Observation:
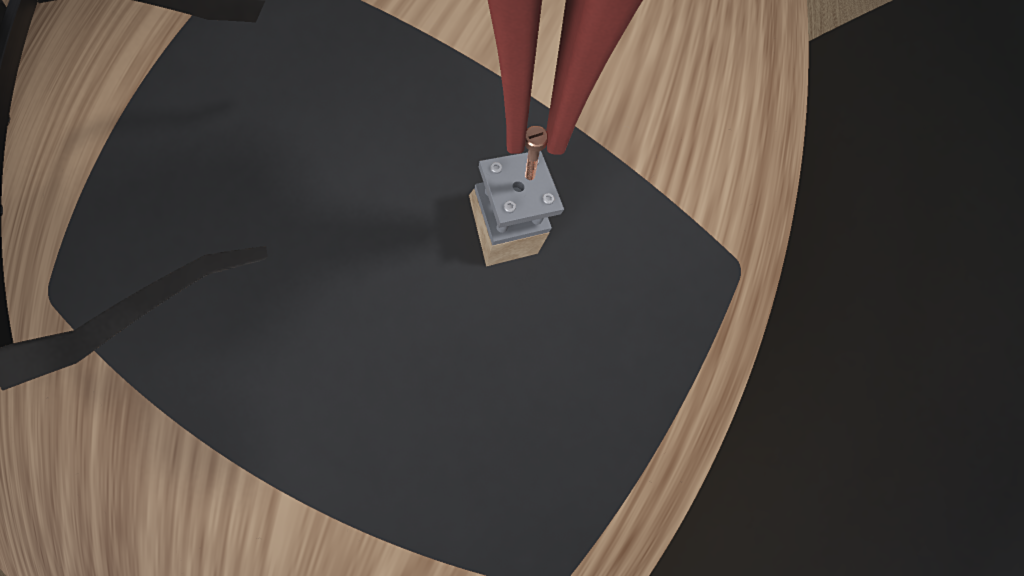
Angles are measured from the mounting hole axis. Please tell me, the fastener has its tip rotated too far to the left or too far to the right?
Too far to the right.
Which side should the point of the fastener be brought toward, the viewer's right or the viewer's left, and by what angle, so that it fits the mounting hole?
The viewer's left, 5°
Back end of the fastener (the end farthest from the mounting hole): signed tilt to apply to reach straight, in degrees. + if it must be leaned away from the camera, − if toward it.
10°
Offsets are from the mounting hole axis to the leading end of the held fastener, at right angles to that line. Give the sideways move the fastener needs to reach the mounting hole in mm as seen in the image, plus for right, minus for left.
-2.7 mm
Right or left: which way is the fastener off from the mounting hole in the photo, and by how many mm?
Right, 2.7 mm
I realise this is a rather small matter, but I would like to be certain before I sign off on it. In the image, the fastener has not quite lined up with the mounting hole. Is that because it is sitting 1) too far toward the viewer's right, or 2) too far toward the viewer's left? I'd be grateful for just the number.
1
